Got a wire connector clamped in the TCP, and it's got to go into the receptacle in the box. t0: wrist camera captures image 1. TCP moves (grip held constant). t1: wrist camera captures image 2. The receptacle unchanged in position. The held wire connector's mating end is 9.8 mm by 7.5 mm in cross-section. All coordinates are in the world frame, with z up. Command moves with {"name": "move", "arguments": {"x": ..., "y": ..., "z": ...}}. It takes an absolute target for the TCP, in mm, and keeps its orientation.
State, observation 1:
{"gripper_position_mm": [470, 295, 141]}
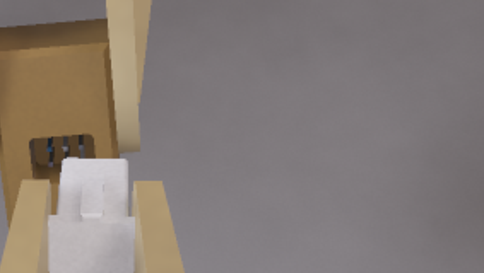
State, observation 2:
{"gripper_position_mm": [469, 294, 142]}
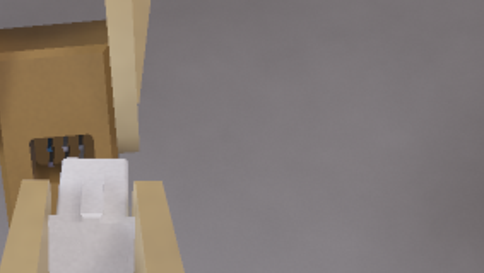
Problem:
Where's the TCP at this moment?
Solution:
[469, 294, 142]
